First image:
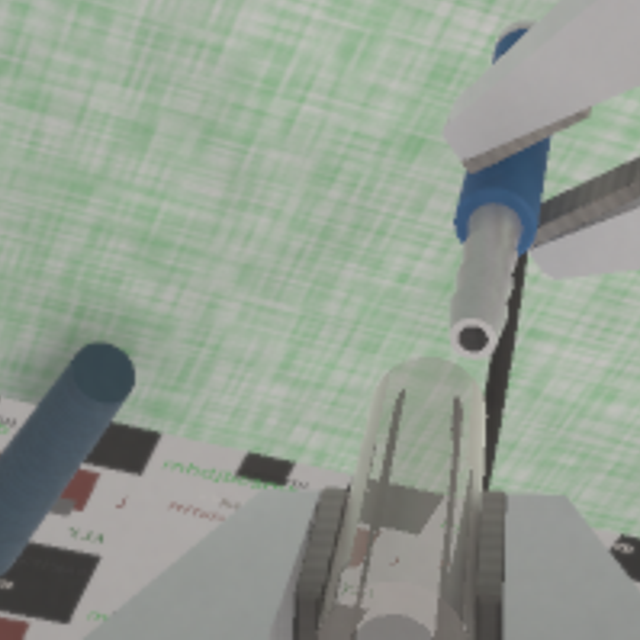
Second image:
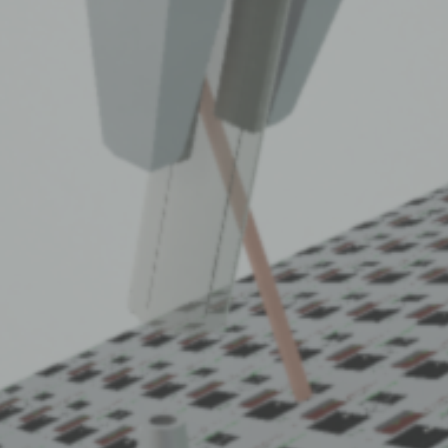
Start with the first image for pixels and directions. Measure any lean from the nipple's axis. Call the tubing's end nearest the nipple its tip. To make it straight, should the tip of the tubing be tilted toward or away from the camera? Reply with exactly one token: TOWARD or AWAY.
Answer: TOWARD

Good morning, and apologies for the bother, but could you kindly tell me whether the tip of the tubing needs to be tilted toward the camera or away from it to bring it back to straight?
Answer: Toward

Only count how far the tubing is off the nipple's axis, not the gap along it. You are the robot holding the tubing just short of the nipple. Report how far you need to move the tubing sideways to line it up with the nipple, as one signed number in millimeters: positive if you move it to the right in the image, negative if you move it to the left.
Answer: +3.2 mm

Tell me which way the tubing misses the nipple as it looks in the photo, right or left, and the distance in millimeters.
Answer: Left, 3.2 millimeters

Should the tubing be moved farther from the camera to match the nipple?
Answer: No

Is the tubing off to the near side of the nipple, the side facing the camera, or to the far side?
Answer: far

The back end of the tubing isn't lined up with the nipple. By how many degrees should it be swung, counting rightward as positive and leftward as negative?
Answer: -2.0°

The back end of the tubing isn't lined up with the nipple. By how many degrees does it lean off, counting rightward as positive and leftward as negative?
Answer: +2.0°
